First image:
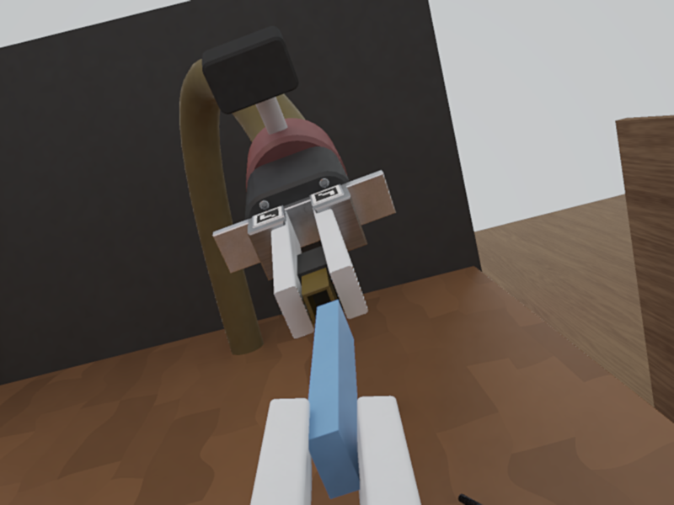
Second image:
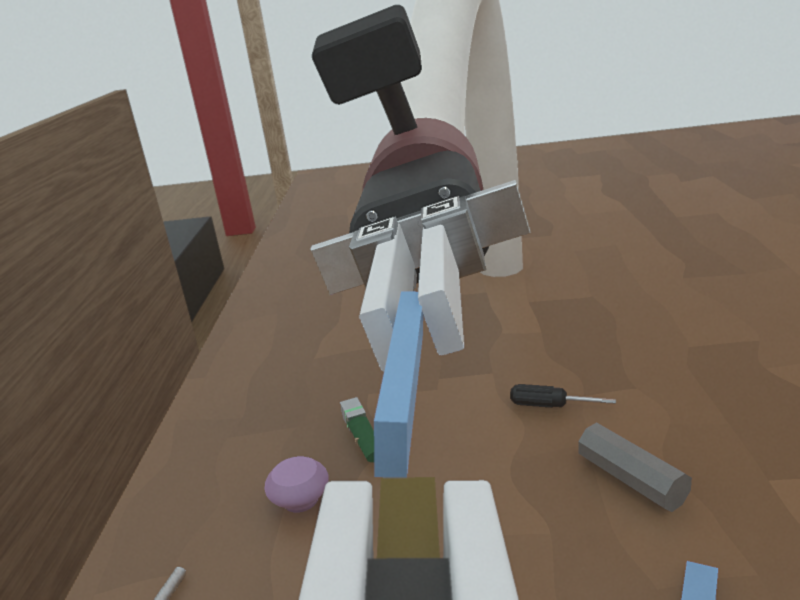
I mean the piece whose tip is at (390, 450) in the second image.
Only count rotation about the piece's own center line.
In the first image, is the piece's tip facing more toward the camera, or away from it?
Away
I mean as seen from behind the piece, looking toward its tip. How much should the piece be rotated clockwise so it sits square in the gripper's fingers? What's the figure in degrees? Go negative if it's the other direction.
19.6
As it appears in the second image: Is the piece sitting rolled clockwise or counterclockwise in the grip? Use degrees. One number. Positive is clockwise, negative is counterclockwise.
19.6
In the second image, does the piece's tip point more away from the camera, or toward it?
Toward
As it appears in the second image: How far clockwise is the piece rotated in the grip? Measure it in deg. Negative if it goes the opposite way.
19.6
